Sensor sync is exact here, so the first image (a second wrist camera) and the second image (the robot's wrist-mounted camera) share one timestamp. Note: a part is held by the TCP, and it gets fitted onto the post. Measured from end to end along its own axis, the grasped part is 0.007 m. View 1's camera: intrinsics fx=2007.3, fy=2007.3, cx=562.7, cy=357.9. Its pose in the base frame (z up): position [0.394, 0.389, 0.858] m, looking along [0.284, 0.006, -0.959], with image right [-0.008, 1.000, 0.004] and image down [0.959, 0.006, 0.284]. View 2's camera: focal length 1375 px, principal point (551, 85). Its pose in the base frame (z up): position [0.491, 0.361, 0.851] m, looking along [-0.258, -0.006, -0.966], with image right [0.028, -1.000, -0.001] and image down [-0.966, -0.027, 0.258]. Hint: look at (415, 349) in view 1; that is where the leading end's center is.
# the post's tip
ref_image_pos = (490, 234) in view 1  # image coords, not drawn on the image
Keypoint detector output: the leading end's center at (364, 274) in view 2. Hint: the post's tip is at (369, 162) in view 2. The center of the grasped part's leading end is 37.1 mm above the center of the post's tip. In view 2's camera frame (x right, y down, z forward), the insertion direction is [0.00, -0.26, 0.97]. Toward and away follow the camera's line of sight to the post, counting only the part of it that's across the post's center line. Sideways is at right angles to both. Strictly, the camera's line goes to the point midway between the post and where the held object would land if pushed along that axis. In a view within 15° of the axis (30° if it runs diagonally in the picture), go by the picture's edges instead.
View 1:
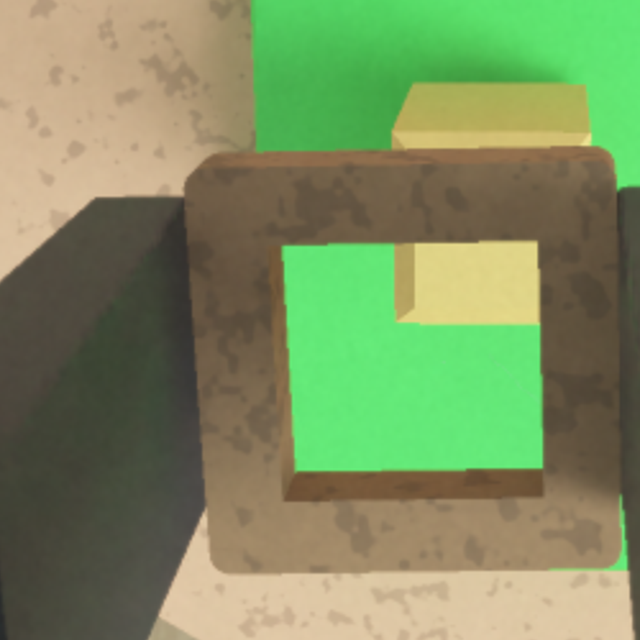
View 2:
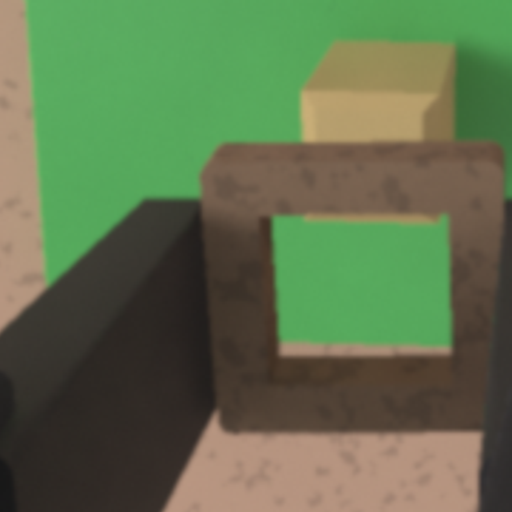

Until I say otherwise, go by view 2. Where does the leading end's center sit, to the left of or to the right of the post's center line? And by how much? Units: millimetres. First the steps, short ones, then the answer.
Leading end at (364, 274), post at (369, 162)
Gap along the axis ≈ 37.1 mm
Pushed straight on, it lands at (402, 163)
Its miss has a component of 31.5 px right
Scale that way ≈ 7.71 px/mm
Offset = 31.5 / 7.71 = 4.1 mm
=> 4.1 mm right
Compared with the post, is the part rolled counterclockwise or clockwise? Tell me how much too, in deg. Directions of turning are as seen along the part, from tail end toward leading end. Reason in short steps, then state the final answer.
Across its leading end, its midline runs from (223, 275) to (505, 273)
Matched to the post, that would run from (223, 271) to (505, 277)
So it's rolled about 2° counterclockwise
=> 2° counterclockwise
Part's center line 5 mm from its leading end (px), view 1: (409, 367)
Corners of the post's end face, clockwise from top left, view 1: (412, 157), (568, 158), (567, 308), (414, 307)
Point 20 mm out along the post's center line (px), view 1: (483, 289)
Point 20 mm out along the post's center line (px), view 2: (346, 216)
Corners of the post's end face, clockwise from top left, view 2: (314, 109), (422, 112), (422, 214), (316, 211)
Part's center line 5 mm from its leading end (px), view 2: (359, 294)
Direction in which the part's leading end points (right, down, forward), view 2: [-0.01, -0.28, 0.96]
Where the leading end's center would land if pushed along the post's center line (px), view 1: (442, 234)
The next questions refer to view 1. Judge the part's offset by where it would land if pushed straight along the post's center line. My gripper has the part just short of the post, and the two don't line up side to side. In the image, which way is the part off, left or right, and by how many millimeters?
Left, 4.3 mm
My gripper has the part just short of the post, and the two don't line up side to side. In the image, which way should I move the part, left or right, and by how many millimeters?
Right, 4.3 mm
